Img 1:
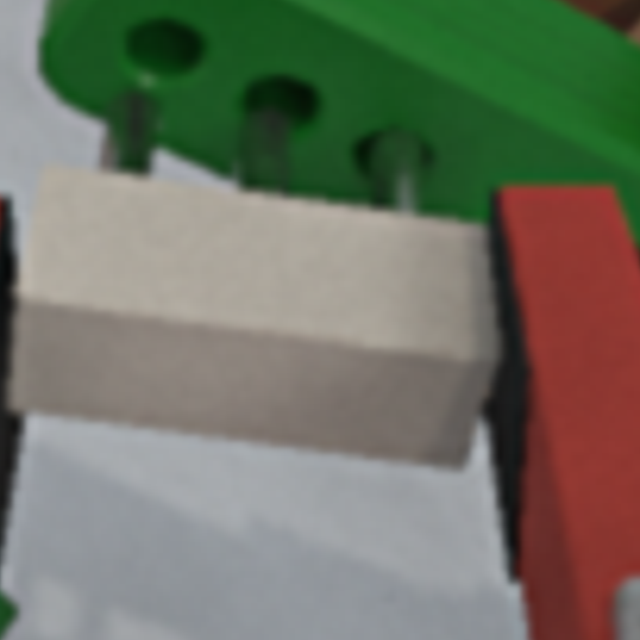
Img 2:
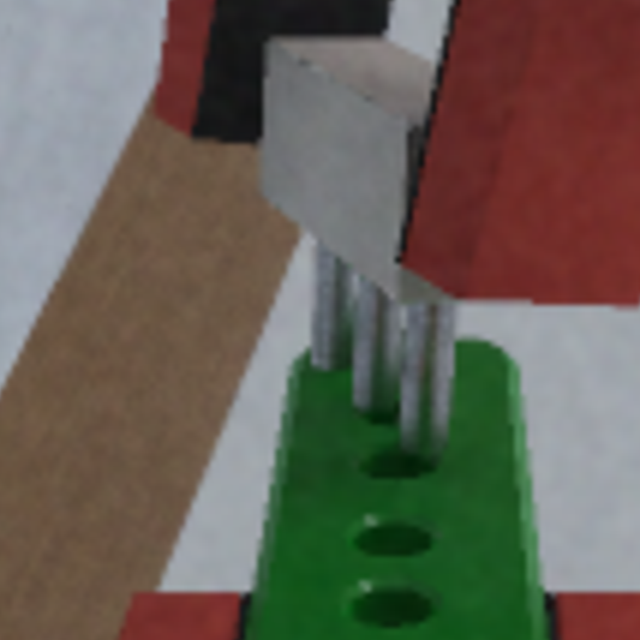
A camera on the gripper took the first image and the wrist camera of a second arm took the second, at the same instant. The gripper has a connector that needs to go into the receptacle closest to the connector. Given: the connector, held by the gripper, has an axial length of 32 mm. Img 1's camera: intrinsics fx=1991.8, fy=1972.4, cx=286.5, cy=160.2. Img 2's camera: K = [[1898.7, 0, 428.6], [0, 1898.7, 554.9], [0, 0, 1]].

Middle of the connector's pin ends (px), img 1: (266, 130)
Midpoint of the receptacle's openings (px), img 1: (280, 109)
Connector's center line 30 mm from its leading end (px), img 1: (249, 365)
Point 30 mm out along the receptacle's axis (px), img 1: (267, 365)
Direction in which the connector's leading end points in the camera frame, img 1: [0.04, -0.63, 0.77]
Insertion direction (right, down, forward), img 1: [0.03, -0.70, 0.72]
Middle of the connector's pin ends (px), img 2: (375, 402)
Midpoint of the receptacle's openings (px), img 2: (397, 409)
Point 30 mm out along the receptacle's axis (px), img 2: (395, 113)
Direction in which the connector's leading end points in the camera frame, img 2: [-0.07, 0.90, 0.42]
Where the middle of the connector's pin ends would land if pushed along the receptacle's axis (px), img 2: (375, 409)
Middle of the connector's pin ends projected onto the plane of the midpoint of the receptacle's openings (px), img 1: (266, 124)
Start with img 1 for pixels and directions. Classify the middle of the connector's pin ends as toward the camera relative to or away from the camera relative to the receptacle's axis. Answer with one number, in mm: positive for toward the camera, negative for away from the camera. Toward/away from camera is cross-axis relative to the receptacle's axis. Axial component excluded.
-2.0
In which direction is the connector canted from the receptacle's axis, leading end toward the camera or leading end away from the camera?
Away
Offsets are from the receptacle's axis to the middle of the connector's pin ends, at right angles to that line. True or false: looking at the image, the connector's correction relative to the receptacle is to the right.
True
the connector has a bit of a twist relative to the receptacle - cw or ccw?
ccw
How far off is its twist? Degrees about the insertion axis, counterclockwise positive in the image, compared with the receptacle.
+23
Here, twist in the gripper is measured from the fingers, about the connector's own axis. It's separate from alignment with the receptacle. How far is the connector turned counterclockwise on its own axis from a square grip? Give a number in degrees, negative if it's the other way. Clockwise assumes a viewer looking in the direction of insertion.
-9
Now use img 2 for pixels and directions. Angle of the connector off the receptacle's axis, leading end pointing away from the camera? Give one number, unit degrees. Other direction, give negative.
-3
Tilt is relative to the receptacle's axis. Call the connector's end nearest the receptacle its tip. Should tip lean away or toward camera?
away
